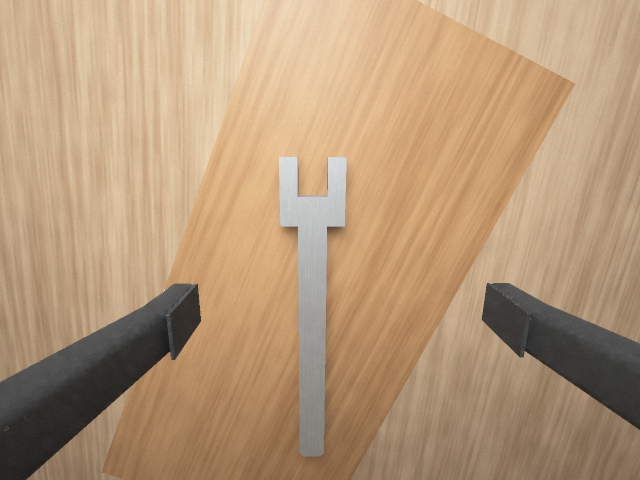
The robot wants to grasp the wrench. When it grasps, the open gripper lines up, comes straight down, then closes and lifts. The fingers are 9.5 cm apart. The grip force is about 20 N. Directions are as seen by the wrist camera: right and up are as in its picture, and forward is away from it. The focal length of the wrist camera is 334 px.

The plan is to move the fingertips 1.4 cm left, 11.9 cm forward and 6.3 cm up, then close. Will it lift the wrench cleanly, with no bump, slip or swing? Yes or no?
No

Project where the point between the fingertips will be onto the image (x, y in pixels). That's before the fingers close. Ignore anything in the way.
[311, 178]

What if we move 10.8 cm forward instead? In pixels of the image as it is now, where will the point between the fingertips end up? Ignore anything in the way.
[331, 271]

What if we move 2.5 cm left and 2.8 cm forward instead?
[278, 289]

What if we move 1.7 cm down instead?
[342, 353]

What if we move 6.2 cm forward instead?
[334, 279]

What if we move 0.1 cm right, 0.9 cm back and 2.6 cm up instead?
[349, 223]

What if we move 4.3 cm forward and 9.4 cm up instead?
[336, 82]
